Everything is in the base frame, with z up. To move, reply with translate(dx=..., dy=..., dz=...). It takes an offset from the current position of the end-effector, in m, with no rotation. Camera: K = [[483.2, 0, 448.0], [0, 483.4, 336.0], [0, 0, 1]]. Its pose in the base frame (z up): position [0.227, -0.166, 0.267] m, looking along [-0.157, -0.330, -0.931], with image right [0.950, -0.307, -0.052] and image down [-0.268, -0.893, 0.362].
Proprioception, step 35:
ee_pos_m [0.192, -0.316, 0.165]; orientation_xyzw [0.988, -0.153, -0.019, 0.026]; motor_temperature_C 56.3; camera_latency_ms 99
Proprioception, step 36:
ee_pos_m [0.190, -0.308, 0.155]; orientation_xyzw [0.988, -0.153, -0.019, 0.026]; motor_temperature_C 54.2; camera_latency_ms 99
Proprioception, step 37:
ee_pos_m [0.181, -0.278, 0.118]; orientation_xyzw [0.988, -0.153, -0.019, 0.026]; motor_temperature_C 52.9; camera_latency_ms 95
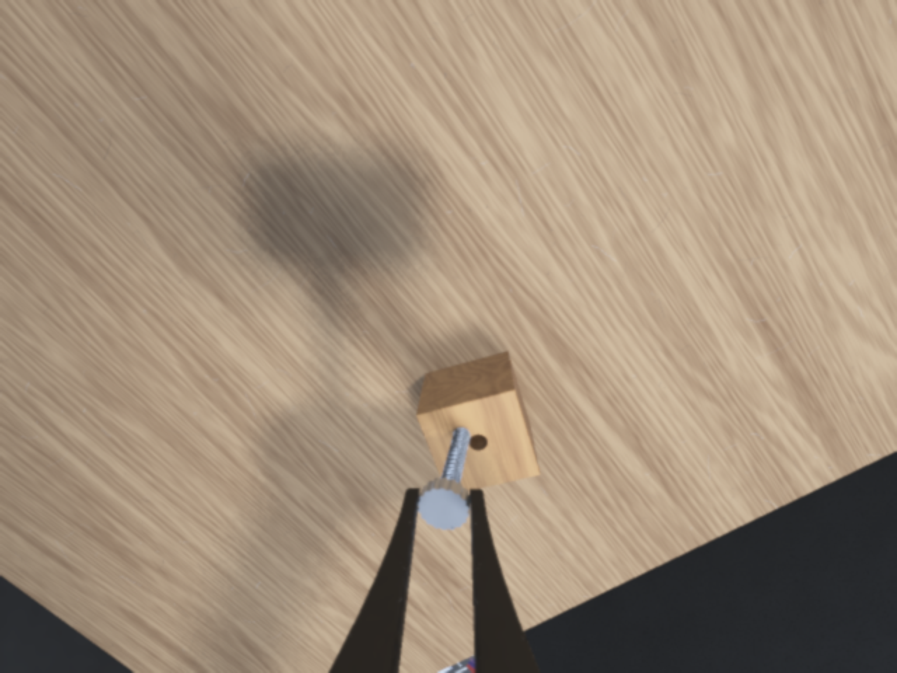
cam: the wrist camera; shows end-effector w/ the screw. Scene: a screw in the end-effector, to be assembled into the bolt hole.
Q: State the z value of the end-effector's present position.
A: 0.118
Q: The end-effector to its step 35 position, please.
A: translate(dx=0.011, dy=-0.038, dz=0.047)
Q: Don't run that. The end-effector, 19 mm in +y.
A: translate(dx=0.000, dy=0.019, dz=0.000)
